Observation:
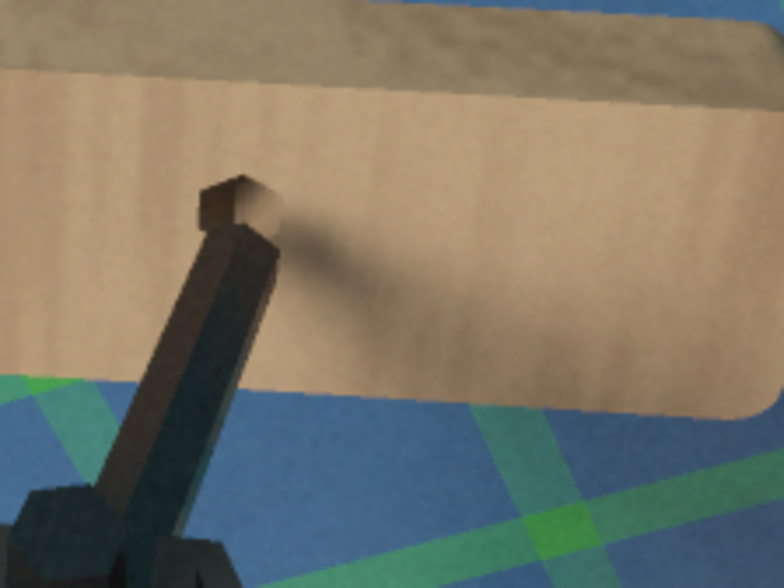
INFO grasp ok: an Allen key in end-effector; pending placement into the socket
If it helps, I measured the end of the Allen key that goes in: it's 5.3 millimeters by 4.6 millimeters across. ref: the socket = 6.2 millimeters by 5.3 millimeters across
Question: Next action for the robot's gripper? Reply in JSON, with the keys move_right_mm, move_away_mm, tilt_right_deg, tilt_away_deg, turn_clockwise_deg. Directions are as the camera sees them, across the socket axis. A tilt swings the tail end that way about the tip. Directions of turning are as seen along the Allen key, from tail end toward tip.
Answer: {"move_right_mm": -0.1, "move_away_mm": -0.1, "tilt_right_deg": 17, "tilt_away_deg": 1, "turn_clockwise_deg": -1}
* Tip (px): x=243, y=252
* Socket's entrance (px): x=239, y=211
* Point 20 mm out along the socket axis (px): x=253, y=461
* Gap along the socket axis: 3.7 mm
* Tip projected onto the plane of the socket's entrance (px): x=241, y=212
